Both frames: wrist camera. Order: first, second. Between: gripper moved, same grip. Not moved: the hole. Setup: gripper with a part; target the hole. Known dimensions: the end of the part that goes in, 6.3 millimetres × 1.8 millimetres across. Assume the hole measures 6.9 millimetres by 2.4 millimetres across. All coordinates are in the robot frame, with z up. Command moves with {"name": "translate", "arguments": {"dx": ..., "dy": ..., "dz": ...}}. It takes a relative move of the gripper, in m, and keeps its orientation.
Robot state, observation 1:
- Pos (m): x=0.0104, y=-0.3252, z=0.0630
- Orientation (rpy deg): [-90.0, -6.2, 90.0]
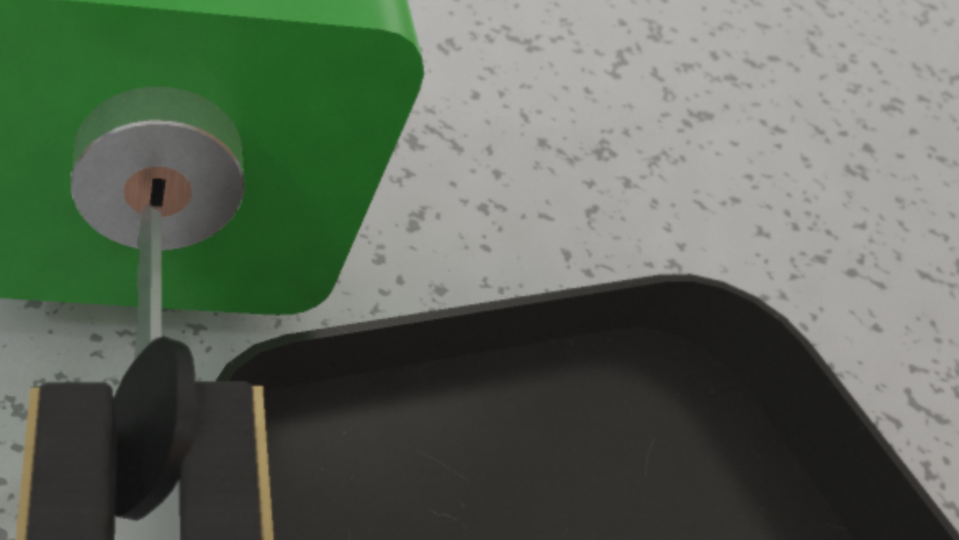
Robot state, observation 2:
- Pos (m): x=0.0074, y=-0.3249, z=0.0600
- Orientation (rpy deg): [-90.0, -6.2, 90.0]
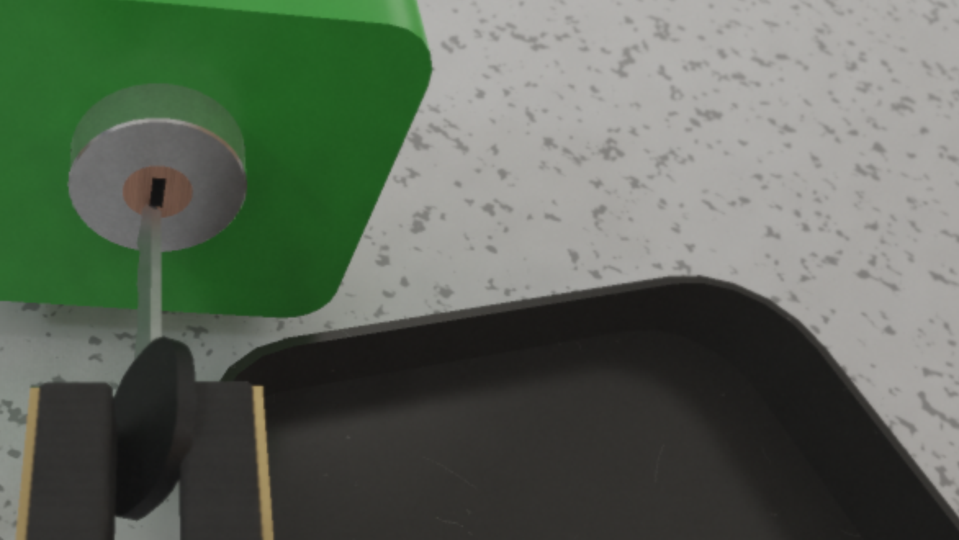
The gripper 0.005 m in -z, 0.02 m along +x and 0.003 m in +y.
{"name": "translate", "arguments": {"dx": 0.0200, "dy": 0.0030, "dz": -0.0050}}

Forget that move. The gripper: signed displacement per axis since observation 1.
x=-0.0030, y=0.0003, z=-0.0030
